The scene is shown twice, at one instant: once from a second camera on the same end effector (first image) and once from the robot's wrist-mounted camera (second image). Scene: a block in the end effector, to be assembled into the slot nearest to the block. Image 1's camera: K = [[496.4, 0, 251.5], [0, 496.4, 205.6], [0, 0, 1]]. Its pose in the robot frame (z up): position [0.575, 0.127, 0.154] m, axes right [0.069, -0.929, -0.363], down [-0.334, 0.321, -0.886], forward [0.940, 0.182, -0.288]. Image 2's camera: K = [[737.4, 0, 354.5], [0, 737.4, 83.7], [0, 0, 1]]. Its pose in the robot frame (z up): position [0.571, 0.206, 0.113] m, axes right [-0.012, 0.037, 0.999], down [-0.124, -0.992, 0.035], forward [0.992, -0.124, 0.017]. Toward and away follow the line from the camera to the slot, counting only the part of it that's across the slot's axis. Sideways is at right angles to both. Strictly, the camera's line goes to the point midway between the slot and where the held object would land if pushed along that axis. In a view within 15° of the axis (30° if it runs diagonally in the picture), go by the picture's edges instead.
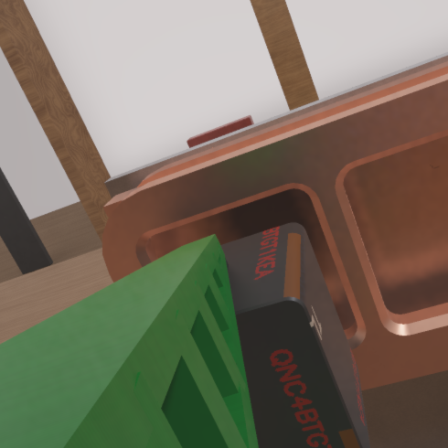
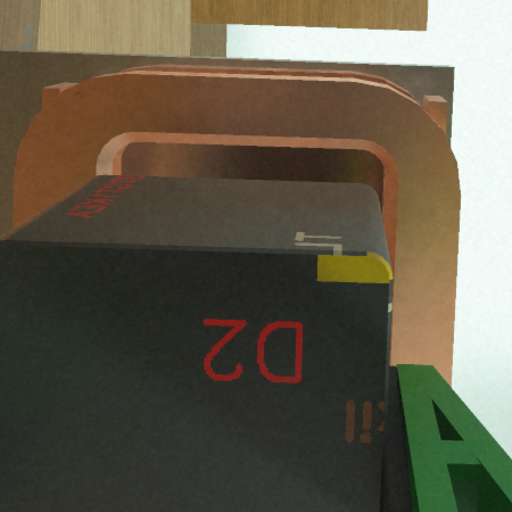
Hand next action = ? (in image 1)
It's lined up and straight, so slide it straight in.
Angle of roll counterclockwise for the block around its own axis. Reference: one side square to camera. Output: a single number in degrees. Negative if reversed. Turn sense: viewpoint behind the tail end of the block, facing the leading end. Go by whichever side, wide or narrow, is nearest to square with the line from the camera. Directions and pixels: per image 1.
30.9
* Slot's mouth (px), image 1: (251, 292)
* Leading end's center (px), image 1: (245, 325)
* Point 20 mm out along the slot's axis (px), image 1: (242, 338)
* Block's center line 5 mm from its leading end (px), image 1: (243, 338)
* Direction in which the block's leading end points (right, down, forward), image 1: [0.10, -0.34, 0.93]
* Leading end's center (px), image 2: (229, 320)
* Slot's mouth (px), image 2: (245, 282)
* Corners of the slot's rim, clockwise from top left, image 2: (108, 143), (387, 152), (376, 416), (107, 409)
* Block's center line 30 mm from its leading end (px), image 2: (184, 439)
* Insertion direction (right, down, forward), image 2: [-0.01, -0.09, 1.00]
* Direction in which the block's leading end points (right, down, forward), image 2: [-0.01, -0.09, 1.00]
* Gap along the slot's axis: 15 mm
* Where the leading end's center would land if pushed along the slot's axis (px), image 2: (244, 283)
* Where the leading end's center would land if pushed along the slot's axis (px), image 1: (252, 292)
